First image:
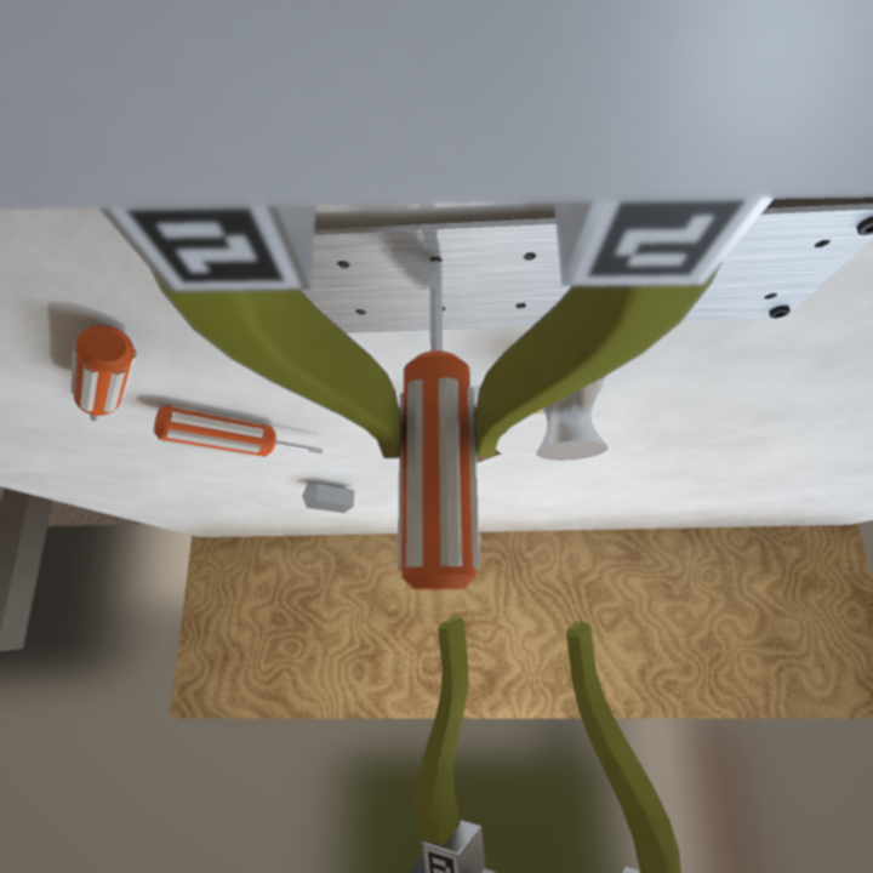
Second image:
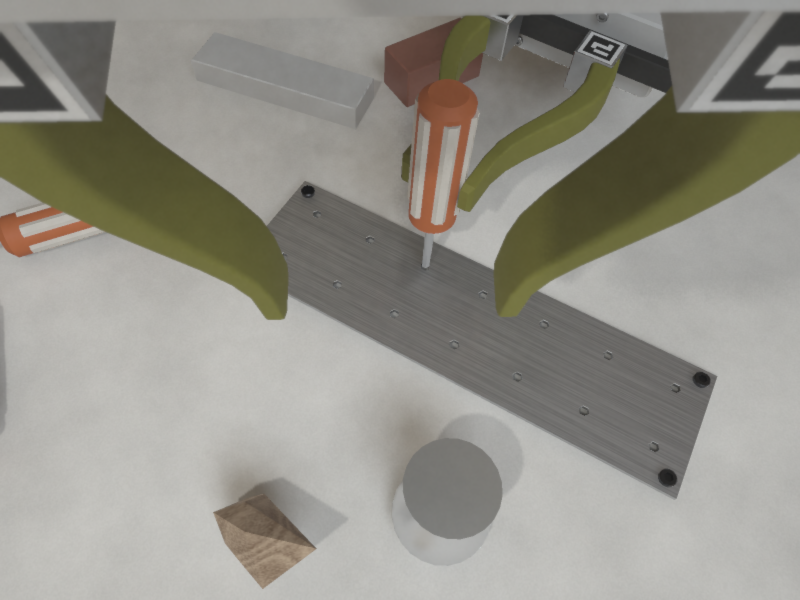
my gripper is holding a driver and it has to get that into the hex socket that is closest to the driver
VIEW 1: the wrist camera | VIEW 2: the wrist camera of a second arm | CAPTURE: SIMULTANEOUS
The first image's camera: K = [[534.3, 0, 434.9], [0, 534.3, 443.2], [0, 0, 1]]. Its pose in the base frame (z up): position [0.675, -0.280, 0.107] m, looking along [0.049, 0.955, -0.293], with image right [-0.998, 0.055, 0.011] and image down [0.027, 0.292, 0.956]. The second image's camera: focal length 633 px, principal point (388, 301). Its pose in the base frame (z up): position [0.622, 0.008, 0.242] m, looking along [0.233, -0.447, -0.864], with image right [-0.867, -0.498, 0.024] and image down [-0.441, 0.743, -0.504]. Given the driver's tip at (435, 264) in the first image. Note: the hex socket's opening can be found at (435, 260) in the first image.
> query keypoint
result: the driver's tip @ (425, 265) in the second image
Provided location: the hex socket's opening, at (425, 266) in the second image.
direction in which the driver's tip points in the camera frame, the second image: [-0.03, 0.51, 0.86]
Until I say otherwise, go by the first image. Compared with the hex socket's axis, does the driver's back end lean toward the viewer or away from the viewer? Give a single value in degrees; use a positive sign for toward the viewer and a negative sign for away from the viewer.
1
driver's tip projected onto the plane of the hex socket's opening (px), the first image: (435, 260)
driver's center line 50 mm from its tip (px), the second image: (435, 191)
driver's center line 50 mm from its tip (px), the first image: (437, 415)
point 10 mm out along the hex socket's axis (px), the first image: (436, 288)
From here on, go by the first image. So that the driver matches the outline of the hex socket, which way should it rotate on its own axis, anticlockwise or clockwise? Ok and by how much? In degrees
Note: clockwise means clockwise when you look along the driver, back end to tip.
Can't tell exactly from this view: probably between 6° clockwise and 27° anticlockwise. I'd look again from closer, or from another side.
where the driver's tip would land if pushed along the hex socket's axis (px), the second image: (425, 266)
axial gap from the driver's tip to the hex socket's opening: 1.3 mm
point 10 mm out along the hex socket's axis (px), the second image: (427, 253)
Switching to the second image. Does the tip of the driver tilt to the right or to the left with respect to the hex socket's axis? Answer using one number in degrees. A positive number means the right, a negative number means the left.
0
